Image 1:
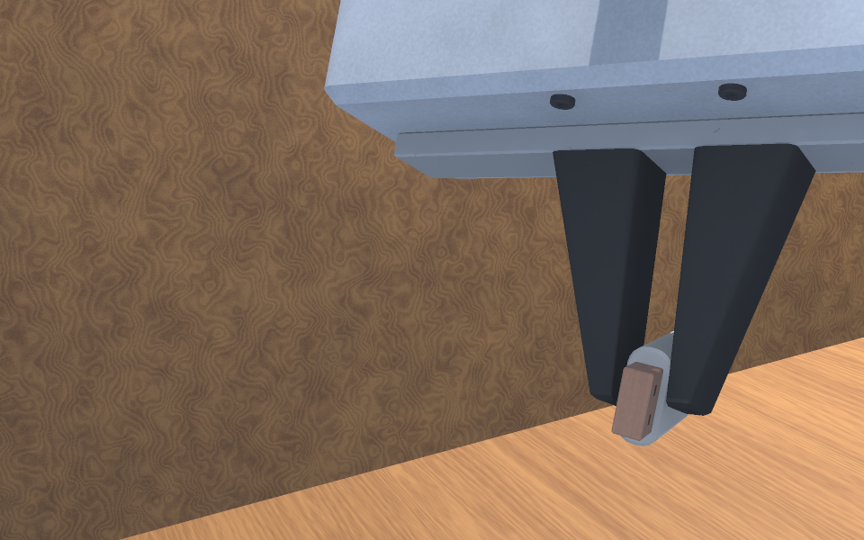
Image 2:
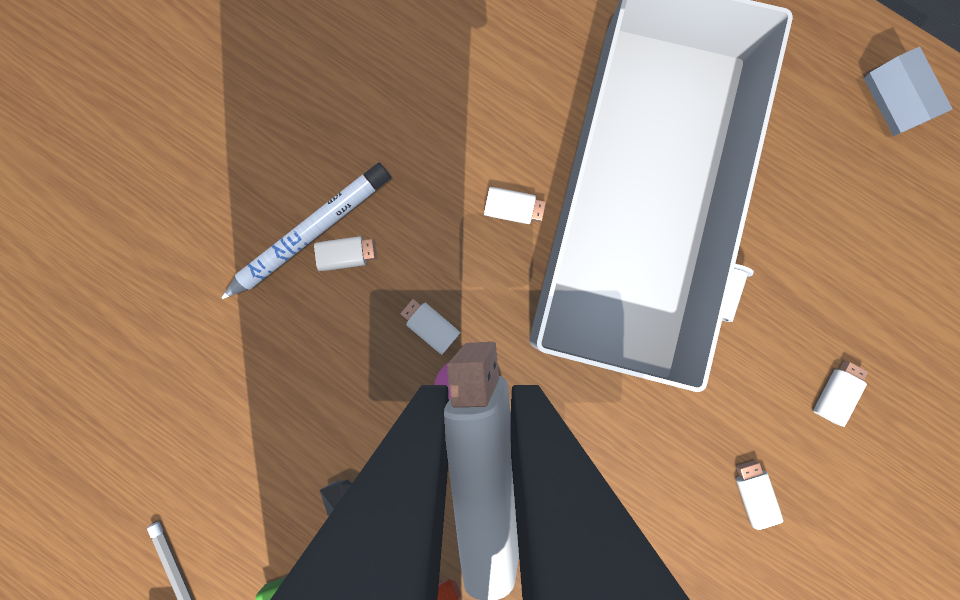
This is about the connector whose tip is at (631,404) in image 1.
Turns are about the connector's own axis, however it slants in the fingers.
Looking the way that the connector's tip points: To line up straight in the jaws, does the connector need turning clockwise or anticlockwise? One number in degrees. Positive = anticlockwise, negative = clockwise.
-11

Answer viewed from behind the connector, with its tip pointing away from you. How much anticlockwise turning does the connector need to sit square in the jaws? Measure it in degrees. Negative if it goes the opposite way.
-11

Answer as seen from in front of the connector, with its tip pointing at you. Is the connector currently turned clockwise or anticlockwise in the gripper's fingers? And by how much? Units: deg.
11° clockwise

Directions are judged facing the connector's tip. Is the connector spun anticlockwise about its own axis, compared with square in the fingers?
no
